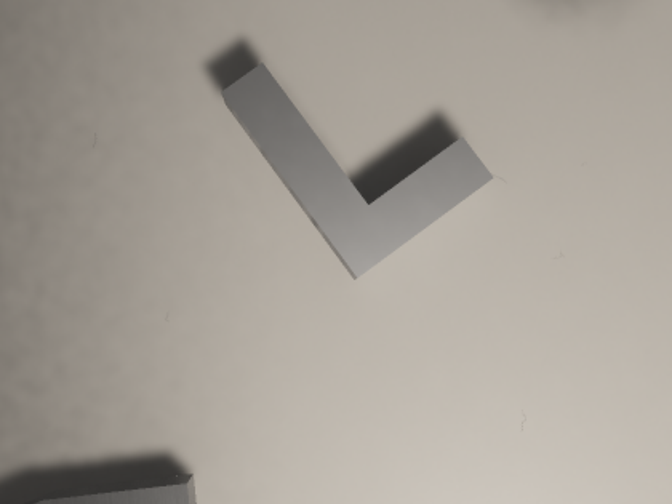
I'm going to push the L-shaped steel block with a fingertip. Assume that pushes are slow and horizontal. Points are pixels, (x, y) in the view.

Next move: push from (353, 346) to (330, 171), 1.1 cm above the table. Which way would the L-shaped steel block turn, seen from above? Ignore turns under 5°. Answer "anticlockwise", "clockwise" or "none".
none
